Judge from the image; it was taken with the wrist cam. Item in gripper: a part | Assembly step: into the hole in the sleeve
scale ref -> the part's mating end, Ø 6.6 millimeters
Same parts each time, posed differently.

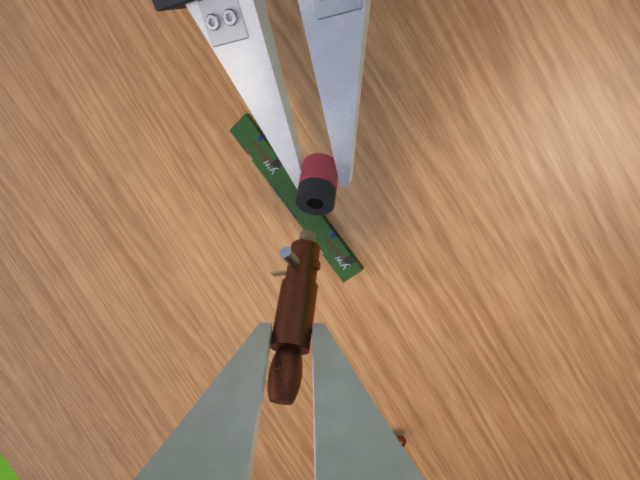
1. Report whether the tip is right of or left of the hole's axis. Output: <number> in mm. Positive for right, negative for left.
-1.0
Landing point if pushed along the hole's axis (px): [312, 204]
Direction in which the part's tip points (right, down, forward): [0.12, -0.84, 0.53]
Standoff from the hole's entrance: 15.5 mm

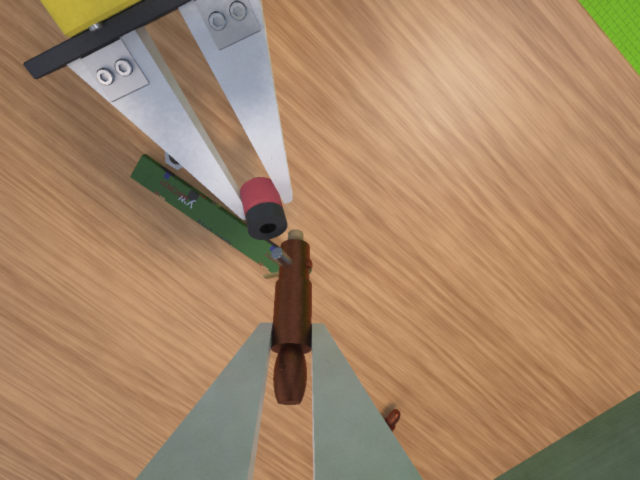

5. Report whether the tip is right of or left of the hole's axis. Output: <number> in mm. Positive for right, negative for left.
10.9
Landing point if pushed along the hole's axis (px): [291, 219]
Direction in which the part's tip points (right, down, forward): [0.00, -0.84, 0.54]
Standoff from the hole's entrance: 7.6 mm

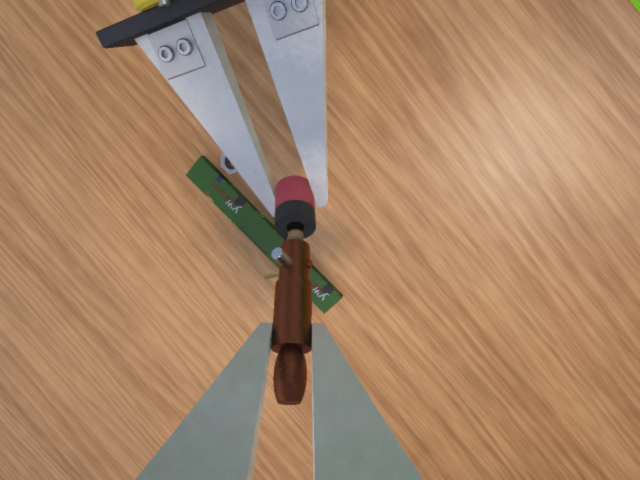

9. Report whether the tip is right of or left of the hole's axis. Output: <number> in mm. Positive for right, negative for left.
0.1
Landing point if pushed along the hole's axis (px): [295, 230]
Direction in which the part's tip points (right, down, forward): [0.00, -0.84, 0.54]
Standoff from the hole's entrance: 1.5 mm

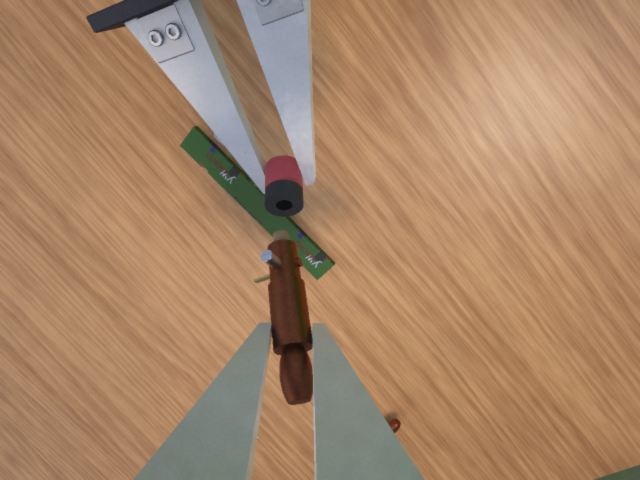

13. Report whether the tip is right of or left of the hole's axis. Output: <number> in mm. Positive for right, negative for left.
-1.7
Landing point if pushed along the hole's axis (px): [280, 203]
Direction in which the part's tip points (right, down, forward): [-0.15, -0.84, 0.53]
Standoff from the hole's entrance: 16.4 mm

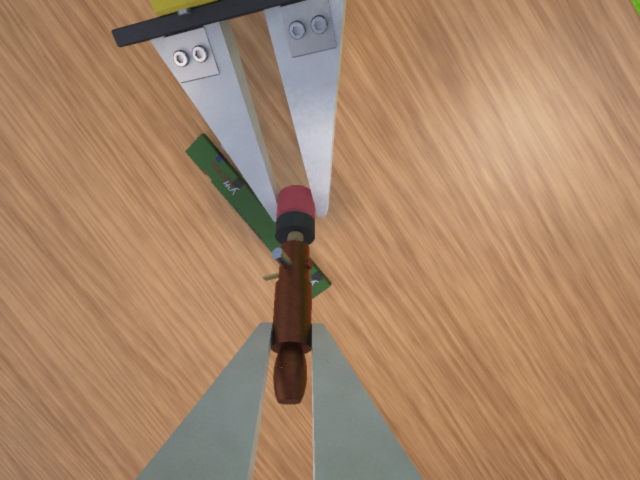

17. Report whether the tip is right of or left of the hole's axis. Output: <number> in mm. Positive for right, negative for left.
0.2
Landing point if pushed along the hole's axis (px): [295, 232]
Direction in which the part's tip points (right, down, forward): [0.00, -0.82, 0.57]
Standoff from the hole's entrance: 1.9 mm

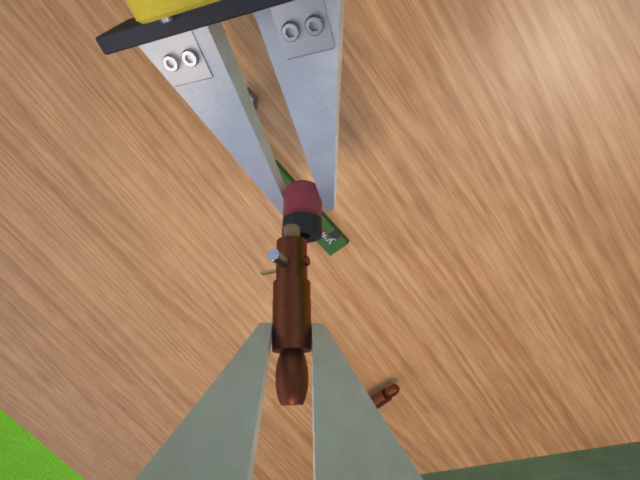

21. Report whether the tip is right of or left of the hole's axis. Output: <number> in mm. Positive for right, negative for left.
-4.4
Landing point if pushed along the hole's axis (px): [291, 224]
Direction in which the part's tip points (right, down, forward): [-0.03, -0.91, 0.41]
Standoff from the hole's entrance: 1.2 mm

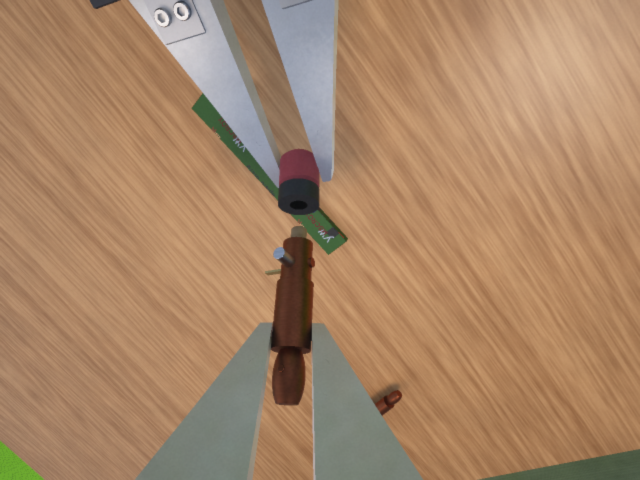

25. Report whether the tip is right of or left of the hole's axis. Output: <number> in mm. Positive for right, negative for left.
0.4
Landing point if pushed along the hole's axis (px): [299, 207]
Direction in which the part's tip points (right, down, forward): [0.04, -0.88, 0.46]
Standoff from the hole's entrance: 10.3 mm

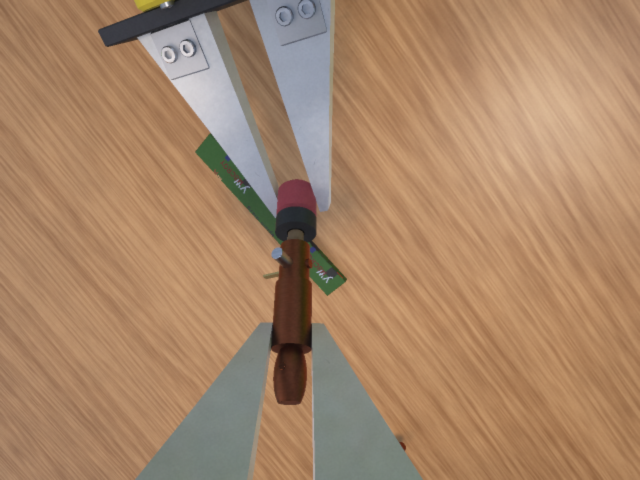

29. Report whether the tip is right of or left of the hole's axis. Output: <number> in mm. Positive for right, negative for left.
0.0
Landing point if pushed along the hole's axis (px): [295, 233]
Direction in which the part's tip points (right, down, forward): [0.00, -0.84, 0.54]
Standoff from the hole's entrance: 0.2 mm
